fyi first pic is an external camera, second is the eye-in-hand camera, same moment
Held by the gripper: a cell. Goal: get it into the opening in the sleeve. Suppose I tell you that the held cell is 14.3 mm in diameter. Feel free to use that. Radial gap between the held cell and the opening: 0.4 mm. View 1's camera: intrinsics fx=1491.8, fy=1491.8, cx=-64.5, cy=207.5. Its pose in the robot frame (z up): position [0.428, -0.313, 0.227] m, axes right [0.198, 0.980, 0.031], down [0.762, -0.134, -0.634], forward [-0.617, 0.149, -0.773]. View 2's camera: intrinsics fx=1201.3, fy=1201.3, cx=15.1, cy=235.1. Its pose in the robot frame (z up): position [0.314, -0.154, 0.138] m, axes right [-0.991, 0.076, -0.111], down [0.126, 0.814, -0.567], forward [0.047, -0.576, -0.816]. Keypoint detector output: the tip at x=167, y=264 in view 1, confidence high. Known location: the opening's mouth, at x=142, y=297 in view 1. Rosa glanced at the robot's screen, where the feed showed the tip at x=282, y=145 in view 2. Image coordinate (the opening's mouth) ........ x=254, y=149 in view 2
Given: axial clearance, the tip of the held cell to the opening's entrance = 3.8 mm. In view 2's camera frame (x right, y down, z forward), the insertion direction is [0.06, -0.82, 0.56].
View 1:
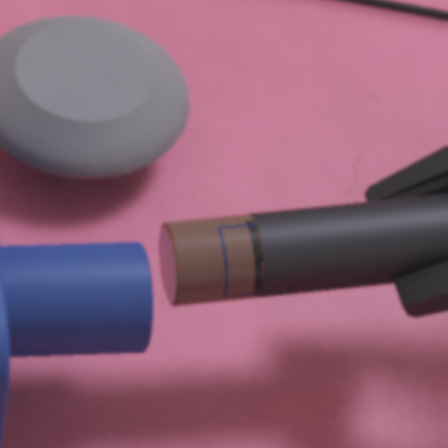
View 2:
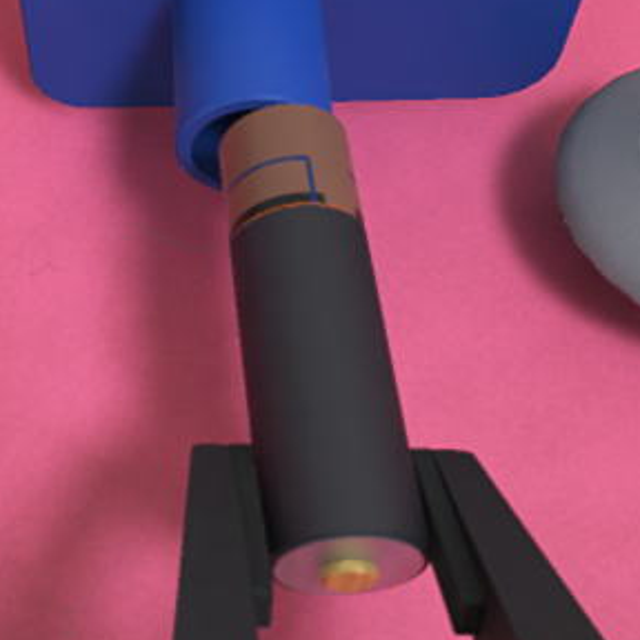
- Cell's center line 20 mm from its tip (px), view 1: x=284, y=252

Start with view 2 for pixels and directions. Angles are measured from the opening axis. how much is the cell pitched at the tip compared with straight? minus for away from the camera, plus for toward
-3°
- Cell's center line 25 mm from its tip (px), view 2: x=310, y=329
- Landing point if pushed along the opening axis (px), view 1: x=144, y=265
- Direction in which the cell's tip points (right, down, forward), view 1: [-0.99, 0.10, -0.05]

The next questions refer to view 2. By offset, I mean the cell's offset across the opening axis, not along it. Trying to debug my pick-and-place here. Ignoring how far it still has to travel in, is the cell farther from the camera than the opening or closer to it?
Closer

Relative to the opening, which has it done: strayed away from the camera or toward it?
toward
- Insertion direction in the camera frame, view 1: [-1.00, 0.03, -0.06]
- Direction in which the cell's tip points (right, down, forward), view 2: [0.02, -0.79, 0.61]

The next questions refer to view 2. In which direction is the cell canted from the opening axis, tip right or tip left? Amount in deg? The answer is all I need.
3° left

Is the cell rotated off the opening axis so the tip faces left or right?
Left
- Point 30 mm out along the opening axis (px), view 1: x=316, y=291

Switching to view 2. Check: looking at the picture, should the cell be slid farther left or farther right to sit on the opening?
Farther left

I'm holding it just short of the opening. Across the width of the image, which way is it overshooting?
To the right.
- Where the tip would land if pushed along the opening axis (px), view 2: x=280, y=119
